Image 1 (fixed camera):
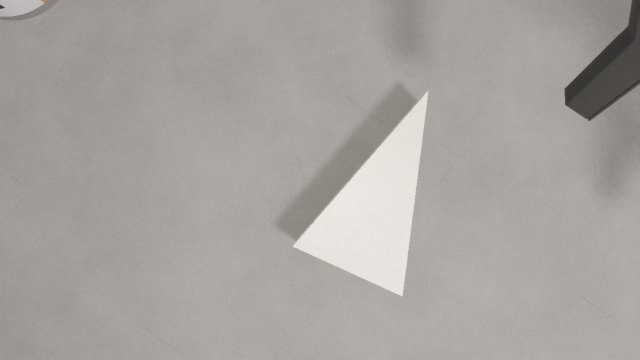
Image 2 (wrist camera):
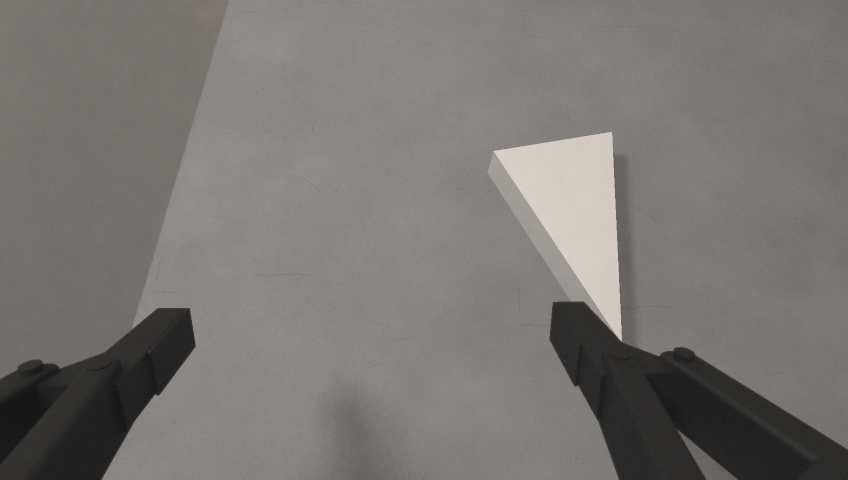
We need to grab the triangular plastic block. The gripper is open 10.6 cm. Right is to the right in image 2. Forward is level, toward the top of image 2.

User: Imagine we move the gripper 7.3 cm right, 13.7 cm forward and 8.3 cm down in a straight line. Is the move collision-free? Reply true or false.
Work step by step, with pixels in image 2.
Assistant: Path of the gripper's tip: (374, 324) to (526, 108)
Height above the table: 7.8 cm to -0.5 cm
After 11.3 cm, a finger hits the triangular plastic block at (613, 171).
Answer: false
